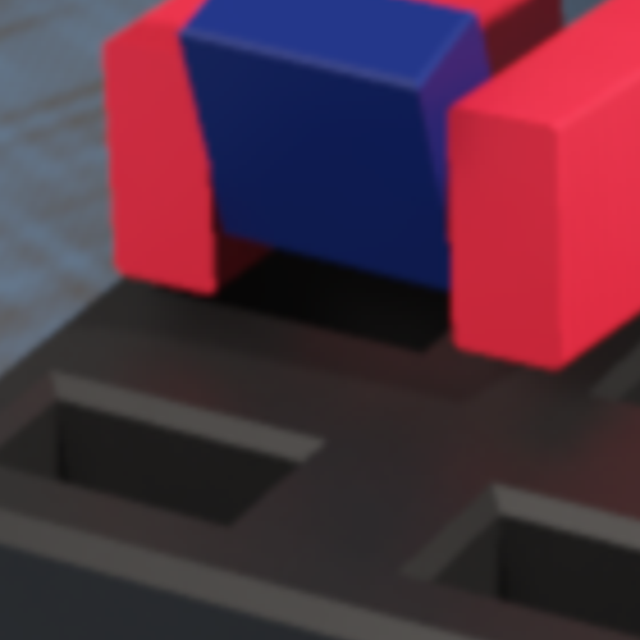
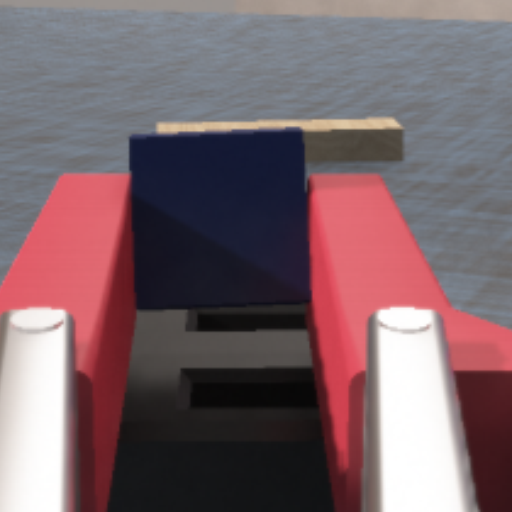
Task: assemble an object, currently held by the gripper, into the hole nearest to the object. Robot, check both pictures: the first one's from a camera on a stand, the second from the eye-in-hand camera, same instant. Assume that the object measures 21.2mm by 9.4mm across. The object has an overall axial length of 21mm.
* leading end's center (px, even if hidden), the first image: (370, 228)
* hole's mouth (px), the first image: (331, 282)
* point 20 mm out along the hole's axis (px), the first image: (313, 60)
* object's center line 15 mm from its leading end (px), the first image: (339, 82)
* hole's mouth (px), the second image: (283, 386)
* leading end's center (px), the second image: (223, 305)
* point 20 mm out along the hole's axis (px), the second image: (283, 226)
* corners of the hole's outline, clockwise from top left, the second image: (191, 372), (373, 370), (382, 402), (188, 404)
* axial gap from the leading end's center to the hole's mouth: 8.9 mm
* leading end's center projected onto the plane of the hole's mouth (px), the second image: (224, 374)
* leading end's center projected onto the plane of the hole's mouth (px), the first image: (377, 326)
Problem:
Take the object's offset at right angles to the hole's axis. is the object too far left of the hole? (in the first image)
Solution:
no
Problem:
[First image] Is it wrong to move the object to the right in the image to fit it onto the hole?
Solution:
Yes
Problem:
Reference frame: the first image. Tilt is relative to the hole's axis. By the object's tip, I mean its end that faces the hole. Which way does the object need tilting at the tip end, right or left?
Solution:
Left
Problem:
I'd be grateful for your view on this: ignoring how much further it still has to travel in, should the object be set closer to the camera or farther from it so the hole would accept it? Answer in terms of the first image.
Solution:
farther
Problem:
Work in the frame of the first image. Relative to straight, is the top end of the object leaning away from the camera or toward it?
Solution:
It leans 13 degrees toward the camera.
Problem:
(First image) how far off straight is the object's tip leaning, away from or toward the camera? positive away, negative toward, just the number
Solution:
+13°
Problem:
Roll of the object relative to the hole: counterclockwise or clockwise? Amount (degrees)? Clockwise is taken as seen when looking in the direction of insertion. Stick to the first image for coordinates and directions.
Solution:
1° counterclockwise
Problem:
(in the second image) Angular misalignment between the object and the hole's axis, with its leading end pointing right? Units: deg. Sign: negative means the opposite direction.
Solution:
2
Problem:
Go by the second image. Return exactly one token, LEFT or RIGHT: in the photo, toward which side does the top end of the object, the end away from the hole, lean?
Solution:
LEFT
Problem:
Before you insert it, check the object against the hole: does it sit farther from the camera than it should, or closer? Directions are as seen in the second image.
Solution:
Farther
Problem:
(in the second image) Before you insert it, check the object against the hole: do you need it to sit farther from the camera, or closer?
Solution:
Closer
